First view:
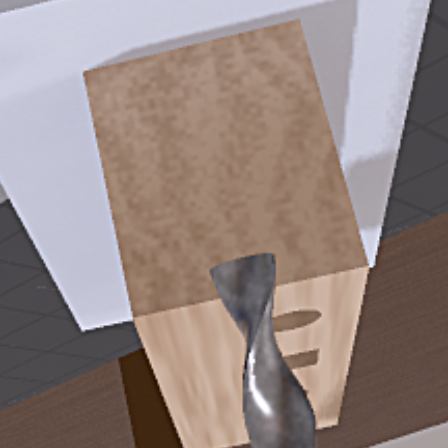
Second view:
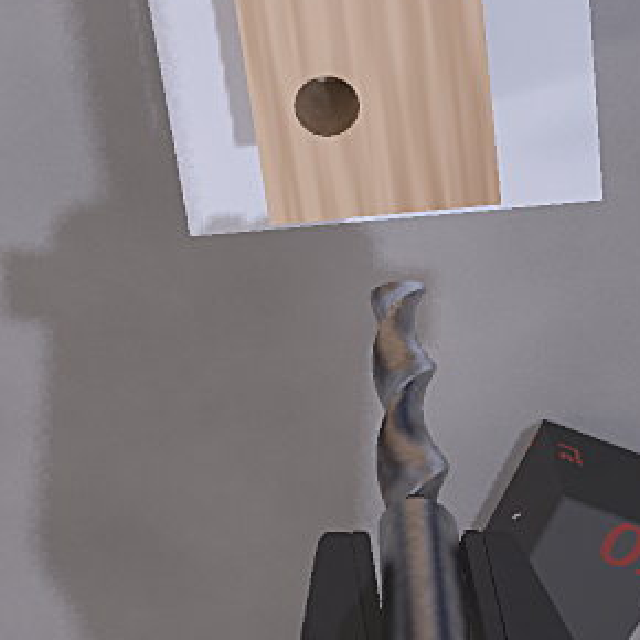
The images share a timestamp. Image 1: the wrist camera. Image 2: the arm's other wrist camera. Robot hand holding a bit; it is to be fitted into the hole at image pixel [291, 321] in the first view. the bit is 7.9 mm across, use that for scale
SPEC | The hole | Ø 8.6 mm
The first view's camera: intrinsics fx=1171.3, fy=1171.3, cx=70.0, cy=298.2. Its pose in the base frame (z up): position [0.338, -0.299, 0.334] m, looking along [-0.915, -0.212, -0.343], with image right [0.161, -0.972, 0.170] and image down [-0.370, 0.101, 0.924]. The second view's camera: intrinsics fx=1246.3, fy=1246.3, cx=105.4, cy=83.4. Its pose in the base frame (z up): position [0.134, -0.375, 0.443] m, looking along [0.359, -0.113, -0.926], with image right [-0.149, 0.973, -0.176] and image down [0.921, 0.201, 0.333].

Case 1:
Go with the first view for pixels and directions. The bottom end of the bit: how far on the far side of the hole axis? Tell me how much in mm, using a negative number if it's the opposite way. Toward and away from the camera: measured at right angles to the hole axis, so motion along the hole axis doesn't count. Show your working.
The first view: leading end at (241, 262), hole at (291, 321)
The second view: leading end at (398, 292), hole at (326, 106)
Let g be the gap along the axis, d the offset away from the first view's camera, and s the offset to the right in the first view
s ≈ -4.3 mm
In the first view it looks -8.1 mm out along the axis: 0.96 g + 0.29 d = -8.1
In the second view it looks 25.3 mm out along the axis: 0.35 g - 0.91 d + 0.21 s = 25.3
Solving: g = 0.2 mm, d = -28.7 mm
So: -28.7
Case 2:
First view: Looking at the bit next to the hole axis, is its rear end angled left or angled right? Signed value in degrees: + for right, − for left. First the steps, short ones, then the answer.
Leading end at (241, 262)
20 mm back along its center line: (280, 424)
If it were straight, that would be at (280, 424)
The difference has a component of 0.0 px right
At about 8.96 px/mm, that's 0.0 / 8.96 = 0.0 mm
Its rear end leans asin(0.0 / 20) = 0° that way
So: 0
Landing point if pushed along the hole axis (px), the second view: (398, 292)
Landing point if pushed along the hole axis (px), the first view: (241, 261)
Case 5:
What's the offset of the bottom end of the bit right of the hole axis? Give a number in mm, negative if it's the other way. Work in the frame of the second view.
8.6
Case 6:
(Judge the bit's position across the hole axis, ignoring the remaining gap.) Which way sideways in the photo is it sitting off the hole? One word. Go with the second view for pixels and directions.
right
